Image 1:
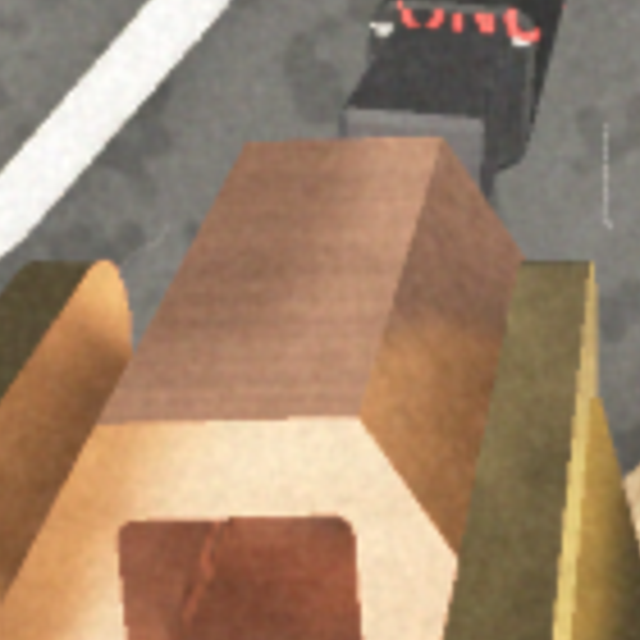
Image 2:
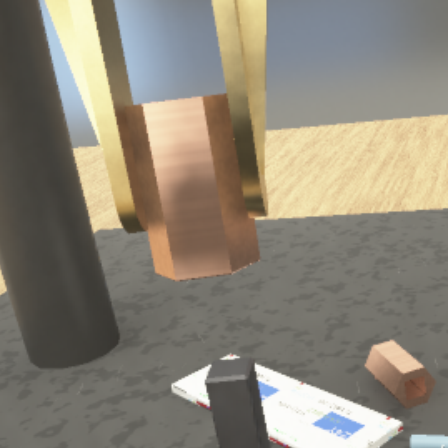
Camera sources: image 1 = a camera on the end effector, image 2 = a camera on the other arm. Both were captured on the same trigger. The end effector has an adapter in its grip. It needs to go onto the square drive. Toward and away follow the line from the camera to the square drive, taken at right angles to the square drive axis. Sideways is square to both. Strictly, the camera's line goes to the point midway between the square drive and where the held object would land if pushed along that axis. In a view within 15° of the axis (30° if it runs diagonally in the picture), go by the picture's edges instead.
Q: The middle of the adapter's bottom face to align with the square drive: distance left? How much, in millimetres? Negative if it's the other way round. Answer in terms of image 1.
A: -0.1
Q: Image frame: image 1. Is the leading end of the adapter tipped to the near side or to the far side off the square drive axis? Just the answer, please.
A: near side
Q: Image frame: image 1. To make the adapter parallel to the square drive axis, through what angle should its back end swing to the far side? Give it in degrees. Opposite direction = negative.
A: -6
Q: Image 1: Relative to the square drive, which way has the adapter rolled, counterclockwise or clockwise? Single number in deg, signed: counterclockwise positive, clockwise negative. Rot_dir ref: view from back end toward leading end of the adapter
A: 7
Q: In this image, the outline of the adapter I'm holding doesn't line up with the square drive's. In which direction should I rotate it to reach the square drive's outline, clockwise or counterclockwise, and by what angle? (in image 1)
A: Clockwise, 7°.
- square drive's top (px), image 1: (405, 186)
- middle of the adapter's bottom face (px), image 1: (355, 295)
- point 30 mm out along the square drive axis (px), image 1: (340, 336)
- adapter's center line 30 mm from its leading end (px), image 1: (256, 584)
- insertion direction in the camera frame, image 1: [-0.01, -0.11, 0.99]
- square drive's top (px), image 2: (229, 367)
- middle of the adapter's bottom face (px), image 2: (208, 267)
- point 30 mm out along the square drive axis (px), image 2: (201, 235)
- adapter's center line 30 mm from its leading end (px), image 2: (181, 116)
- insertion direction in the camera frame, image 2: [0.12, 0.91, 0.40]
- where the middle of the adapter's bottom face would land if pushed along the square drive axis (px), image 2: (229, 367)
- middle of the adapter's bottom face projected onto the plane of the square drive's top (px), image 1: (403, 185)
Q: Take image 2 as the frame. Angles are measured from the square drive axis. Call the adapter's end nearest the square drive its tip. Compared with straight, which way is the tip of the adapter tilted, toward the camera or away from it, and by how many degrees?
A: Toward the camera, 6°
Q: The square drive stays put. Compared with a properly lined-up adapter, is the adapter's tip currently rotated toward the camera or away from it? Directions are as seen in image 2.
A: The tip is rotated 6° toward the camera.
